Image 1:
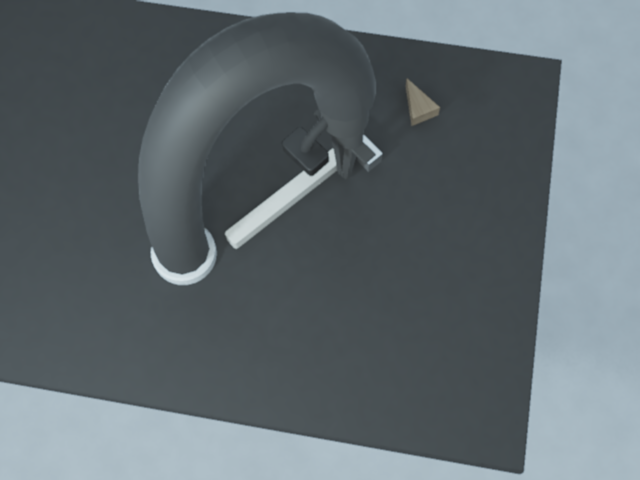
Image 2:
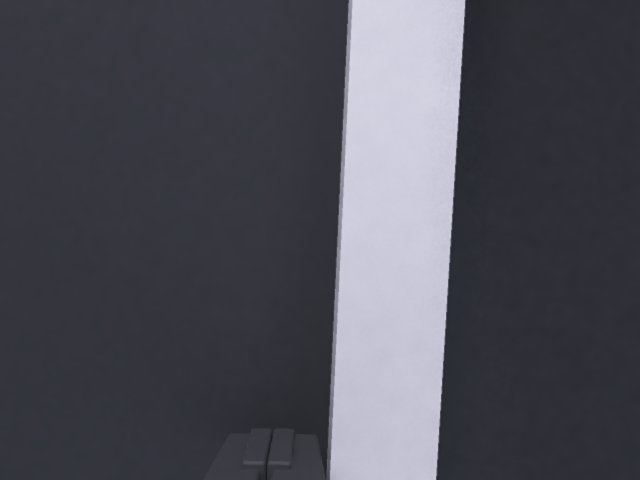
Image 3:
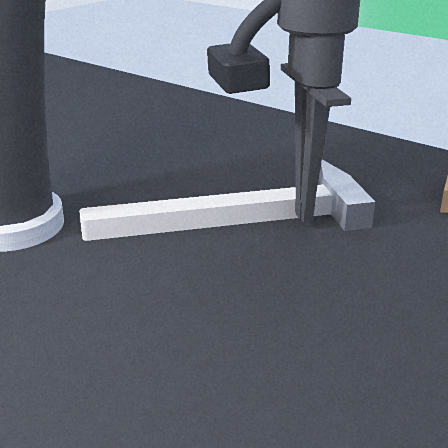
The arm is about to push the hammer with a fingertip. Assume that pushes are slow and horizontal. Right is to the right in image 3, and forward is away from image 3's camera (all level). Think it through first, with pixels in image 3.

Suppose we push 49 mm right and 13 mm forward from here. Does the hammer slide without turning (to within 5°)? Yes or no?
Center of mass: (325, 198)
Path: (303, 216) to (356, 209)
Looking along the push, its line passes 21 mm right of the center of mass.
Pushing on the right turns it counterclockwise.
Answer: No
